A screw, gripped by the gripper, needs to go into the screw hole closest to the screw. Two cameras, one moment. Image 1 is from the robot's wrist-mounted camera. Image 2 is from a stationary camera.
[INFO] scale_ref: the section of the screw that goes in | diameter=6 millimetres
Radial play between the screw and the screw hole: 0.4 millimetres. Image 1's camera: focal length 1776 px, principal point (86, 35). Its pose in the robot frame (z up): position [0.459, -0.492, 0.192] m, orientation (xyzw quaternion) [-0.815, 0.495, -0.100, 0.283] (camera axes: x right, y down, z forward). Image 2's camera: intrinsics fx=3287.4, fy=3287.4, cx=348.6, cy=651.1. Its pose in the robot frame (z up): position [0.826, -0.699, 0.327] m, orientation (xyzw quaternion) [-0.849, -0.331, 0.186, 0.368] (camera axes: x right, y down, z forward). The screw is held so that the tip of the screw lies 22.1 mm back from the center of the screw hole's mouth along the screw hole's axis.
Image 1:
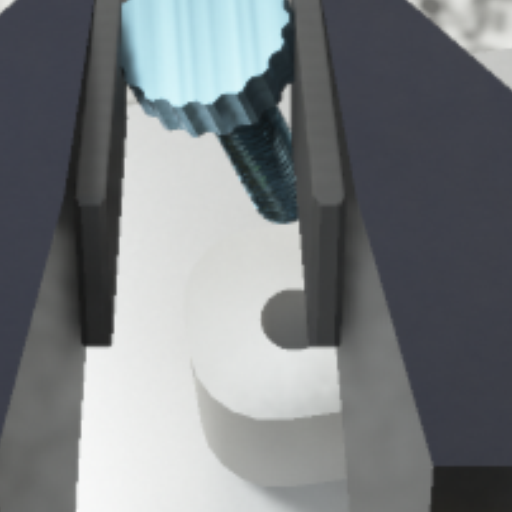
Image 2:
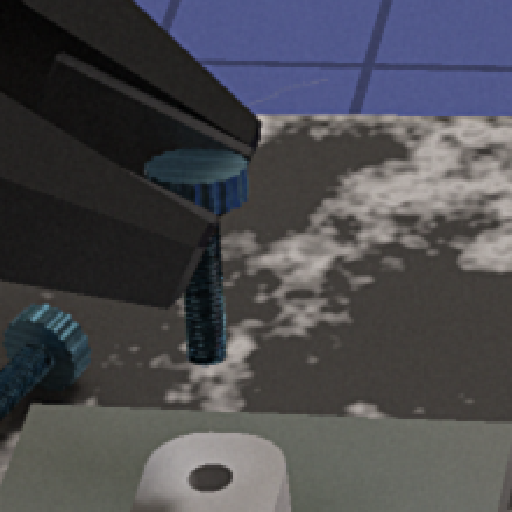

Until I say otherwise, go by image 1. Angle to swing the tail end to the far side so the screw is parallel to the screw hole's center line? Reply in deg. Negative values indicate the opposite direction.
1
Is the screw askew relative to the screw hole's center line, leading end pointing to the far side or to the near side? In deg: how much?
1 deg to the far side
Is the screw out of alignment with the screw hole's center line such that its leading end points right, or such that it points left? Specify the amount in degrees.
12 deg right
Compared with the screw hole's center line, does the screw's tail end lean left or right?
Left
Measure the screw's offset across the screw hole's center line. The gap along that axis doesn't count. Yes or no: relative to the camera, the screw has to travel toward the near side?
Yes
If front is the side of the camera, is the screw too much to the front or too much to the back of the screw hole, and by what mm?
Too much to the back, 2 mm.
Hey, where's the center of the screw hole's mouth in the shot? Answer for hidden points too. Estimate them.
(294, 319)
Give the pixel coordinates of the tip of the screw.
(285, 196)
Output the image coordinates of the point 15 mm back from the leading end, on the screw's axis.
(244, 116)
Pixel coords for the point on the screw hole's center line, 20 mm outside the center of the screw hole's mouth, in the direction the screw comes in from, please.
(289, 225)
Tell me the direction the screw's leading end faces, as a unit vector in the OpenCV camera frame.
[0.32, 0.52, 0.79]
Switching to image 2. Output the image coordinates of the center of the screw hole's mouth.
(210, 478)
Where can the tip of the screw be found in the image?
(207, 358)
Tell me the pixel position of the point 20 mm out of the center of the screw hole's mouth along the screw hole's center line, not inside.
(196, 369)
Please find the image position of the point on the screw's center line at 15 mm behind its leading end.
(201, 261)
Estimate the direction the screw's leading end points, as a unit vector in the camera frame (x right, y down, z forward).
[0.03, 0.87, 0.49]
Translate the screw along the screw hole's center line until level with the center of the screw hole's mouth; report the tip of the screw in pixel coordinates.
(222, 478)
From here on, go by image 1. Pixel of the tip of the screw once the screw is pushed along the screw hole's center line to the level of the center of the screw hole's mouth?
(291, 303)
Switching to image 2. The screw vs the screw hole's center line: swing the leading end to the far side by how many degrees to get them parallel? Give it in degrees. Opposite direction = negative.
11
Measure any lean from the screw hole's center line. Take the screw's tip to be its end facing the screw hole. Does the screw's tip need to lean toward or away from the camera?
It needs to lean away from the camera.
